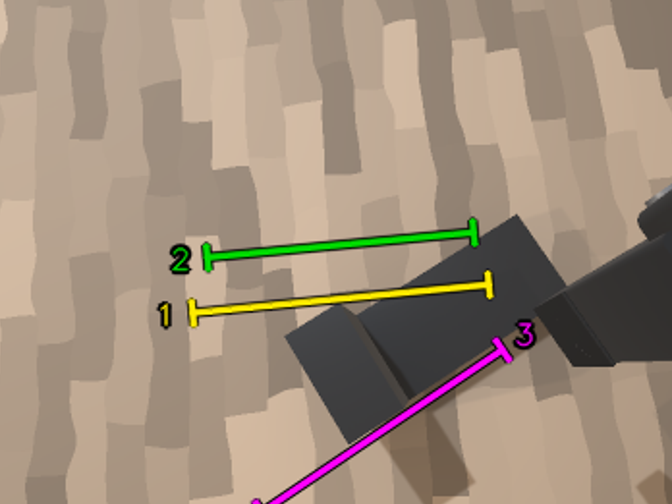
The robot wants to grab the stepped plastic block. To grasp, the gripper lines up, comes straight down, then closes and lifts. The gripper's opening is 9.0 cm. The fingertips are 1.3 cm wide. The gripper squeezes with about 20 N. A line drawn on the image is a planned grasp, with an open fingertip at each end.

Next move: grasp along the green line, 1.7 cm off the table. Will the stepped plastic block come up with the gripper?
No
